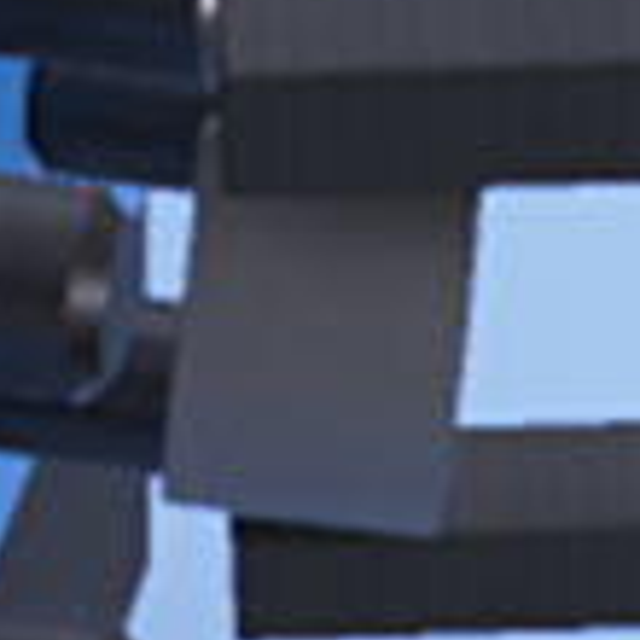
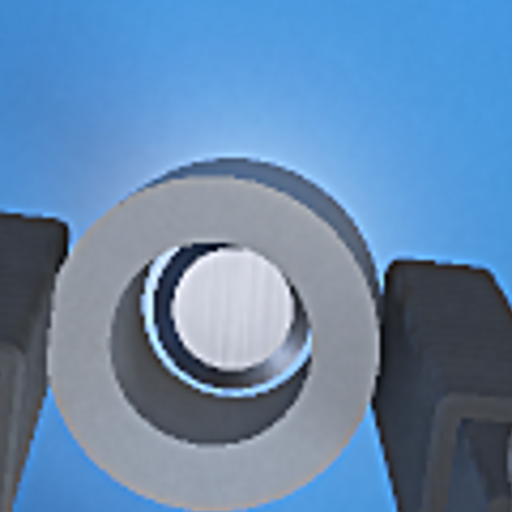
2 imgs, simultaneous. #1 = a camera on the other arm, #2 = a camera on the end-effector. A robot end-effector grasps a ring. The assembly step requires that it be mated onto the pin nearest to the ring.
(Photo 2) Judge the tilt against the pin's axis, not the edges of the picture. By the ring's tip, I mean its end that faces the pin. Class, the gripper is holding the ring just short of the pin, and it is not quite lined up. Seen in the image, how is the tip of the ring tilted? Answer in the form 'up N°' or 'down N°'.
up 8°
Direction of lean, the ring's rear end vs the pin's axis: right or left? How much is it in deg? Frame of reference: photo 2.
5 deg left
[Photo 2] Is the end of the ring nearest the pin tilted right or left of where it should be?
right
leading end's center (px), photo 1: (183, 311)
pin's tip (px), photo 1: (121, 299)
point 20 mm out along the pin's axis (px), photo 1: (406, 340)
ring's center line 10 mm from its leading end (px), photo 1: (327, 328)
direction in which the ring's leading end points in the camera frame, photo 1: [-0.99, -0.12, -0.01]
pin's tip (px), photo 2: (233, 308)
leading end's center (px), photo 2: (232, 306)
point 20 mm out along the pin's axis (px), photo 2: (233, 313)
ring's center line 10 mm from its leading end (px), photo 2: (221, 325)
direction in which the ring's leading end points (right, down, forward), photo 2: [0.08, -0.01, 1.00]
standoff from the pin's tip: 4.4 mm
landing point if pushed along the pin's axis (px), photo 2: (232, 305)
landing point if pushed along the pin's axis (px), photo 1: (120, 302)
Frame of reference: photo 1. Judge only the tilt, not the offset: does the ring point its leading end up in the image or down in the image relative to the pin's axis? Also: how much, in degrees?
1 deg down
